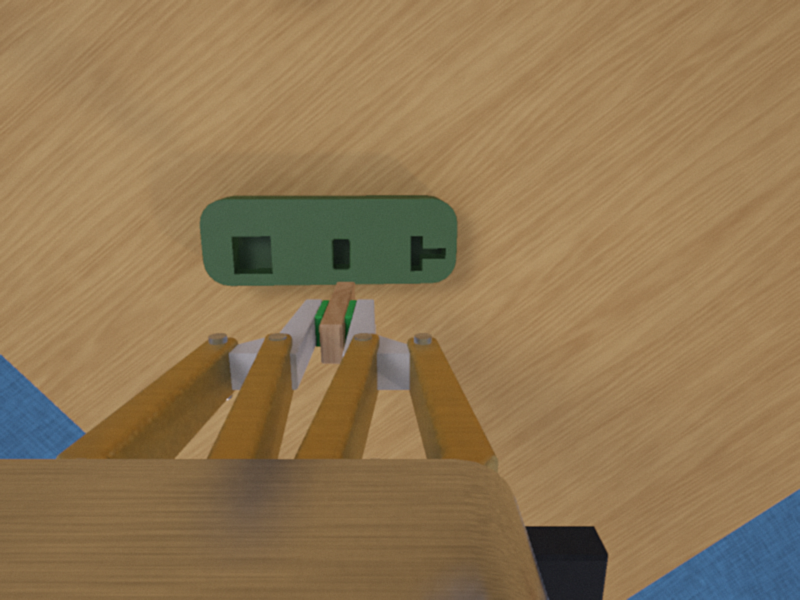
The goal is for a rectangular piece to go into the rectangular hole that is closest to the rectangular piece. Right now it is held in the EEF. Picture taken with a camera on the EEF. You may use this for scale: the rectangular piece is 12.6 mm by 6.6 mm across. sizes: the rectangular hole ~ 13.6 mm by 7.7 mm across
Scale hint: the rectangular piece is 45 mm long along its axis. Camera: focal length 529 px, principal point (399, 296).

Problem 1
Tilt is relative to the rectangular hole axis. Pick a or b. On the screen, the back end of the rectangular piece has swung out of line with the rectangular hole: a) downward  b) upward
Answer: a
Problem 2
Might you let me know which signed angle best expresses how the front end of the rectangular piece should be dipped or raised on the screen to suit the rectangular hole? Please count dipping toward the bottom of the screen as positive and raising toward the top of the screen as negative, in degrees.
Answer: +3°
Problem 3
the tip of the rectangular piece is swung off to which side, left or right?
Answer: right
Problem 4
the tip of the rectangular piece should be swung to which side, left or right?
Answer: left
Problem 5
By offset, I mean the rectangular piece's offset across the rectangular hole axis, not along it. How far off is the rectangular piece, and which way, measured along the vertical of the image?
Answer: 9 mm toward the bottom
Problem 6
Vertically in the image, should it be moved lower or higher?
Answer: Higher
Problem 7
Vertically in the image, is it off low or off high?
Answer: Low
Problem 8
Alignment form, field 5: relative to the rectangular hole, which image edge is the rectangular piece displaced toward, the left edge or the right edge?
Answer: Right edge
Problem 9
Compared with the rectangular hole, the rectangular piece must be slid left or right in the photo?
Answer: Left
